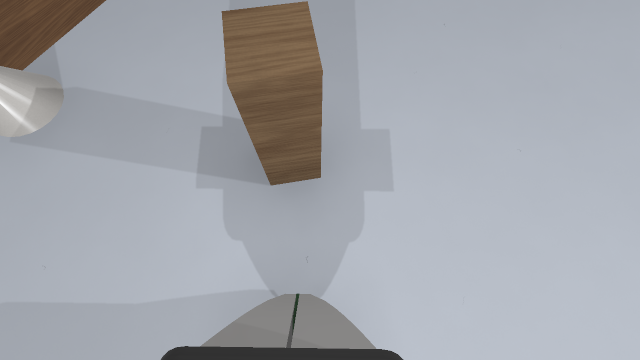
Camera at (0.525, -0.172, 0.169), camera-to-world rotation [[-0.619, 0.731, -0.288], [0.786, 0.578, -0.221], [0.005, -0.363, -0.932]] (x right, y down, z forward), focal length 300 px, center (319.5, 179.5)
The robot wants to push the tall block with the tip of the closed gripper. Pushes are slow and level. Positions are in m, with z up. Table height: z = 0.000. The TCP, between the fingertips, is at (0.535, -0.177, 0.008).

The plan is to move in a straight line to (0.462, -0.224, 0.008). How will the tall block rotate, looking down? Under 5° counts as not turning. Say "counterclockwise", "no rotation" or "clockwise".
counterclockwise

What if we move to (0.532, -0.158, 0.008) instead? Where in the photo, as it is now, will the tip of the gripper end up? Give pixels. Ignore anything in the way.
(331, 329)
